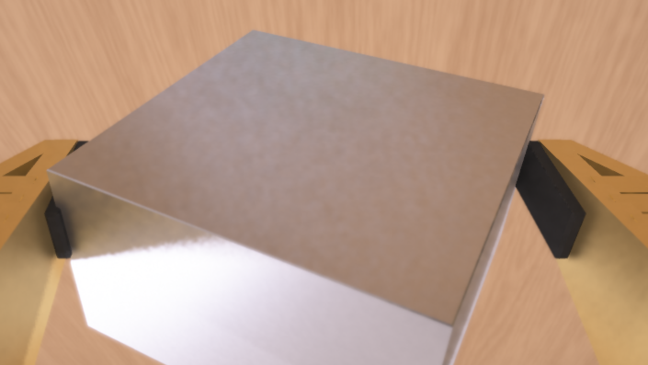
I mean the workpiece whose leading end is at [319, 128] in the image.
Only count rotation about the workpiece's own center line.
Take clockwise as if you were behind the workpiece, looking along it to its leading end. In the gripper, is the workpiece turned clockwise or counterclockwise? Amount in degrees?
Counterclockwise, 29°
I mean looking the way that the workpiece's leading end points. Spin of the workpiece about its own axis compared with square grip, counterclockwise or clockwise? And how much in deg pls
Counterclockwise, 29°
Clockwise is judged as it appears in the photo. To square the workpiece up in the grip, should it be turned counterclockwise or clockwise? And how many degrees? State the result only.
Counterclockwise, 29°
